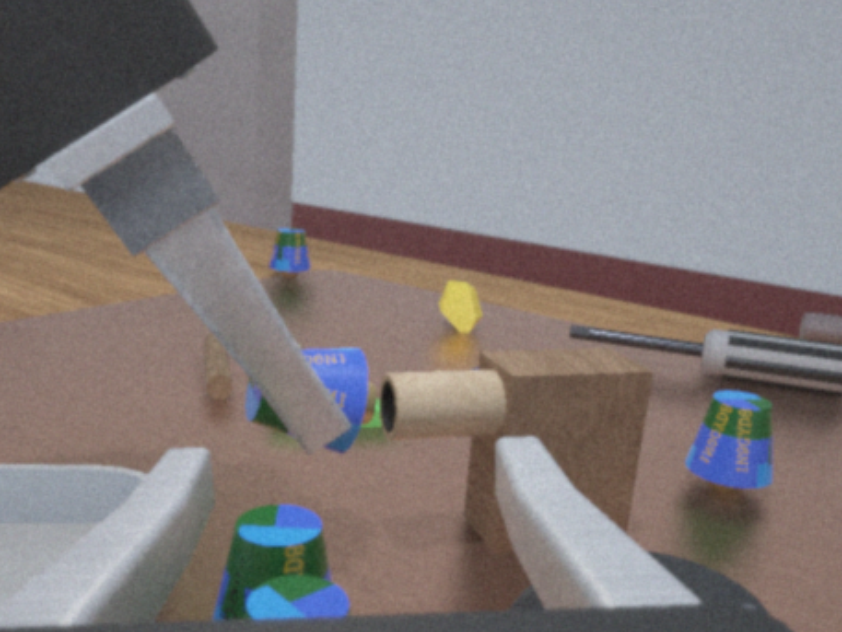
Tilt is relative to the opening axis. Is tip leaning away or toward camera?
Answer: away
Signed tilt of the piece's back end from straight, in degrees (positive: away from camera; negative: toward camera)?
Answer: -5°
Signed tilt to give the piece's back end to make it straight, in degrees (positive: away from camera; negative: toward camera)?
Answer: +5°
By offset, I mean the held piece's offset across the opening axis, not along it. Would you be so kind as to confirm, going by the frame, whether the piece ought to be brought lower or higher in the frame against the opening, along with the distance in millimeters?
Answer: Lower, 0.9 mm
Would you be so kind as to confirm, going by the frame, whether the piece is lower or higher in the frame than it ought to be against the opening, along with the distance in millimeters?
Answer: Higher, 0.9 mm
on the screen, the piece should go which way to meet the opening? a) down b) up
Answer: a
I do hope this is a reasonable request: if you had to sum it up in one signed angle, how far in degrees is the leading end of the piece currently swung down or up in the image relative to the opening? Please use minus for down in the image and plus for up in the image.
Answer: -11°
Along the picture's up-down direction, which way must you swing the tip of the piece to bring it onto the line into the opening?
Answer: Upward
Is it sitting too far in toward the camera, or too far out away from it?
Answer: Too far out away from it
